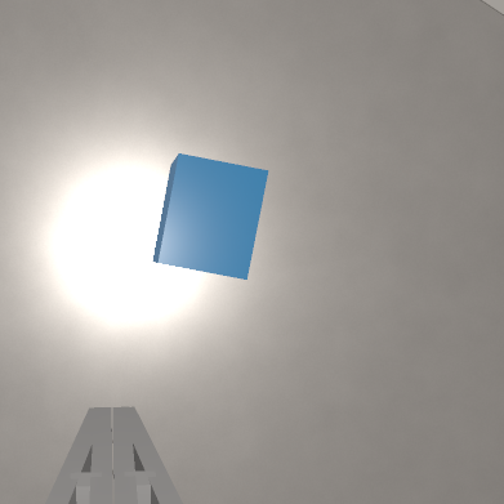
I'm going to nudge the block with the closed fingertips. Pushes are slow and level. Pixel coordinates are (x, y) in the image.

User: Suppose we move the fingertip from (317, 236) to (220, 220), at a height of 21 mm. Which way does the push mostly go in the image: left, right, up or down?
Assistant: left

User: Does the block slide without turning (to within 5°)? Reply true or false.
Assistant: true
